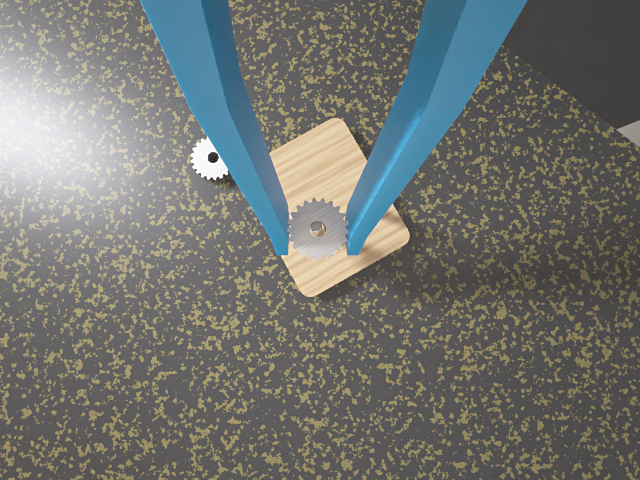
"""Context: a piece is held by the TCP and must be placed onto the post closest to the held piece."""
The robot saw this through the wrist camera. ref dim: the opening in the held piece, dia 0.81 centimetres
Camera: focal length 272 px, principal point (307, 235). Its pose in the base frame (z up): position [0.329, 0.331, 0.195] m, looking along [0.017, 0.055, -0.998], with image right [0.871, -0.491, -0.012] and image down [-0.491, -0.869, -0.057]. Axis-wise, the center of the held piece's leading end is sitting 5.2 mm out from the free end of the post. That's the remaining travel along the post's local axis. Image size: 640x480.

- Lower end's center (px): (317, 230)
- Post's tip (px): (315, 225)
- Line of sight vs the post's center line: 5 degrees
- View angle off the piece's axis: 4 degrees
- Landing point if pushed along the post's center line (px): (317, 230)
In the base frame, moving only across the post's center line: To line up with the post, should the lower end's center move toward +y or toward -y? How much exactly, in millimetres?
2.7 mm +y
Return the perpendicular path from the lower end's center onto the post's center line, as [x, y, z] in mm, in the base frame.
[0.8, 2.7, 0.0]
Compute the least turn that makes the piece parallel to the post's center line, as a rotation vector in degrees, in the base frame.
[-1, 0, 0]
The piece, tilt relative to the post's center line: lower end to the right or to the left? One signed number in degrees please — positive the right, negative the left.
0
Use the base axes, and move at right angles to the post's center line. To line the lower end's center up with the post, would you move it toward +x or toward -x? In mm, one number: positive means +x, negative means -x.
0.8
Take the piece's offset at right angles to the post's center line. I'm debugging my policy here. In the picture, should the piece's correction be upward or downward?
Upward
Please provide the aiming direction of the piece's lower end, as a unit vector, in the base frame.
[0.00, 0.01, -1.00]
